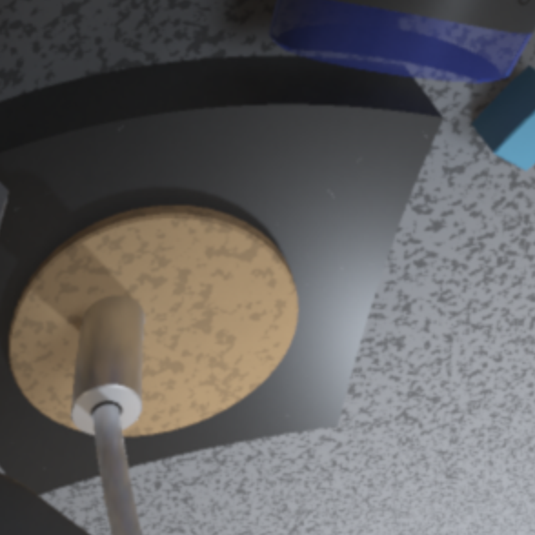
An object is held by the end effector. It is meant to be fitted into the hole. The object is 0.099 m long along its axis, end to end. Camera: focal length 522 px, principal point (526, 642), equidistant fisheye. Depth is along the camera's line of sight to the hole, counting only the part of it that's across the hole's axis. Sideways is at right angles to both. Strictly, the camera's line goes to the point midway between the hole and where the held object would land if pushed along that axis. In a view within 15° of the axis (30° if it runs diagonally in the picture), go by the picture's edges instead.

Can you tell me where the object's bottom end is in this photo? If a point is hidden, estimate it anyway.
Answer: (105, 414)

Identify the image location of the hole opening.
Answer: (106, 412)

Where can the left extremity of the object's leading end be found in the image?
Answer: (92, 416)

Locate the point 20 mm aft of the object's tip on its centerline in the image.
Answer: (115, 479)

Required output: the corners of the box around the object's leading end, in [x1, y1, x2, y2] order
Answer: [92, 404, 119, 423]

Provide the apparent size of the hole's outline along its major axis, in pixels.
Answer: 30

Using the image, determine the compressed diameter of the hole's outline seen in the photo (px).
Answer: 20

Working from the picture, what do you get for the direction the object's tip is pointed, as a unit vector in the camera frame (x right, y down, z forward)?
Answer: [-0.41, -0.91, -0.01]

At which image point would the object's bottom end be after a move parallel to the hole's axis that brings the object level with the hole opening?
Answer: (105, 412)

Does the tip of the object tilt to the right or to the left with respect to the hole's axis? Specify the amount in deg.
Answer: 7° left

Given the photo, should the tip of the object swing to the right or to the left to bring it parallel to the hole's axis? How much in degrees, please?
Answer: 7° right
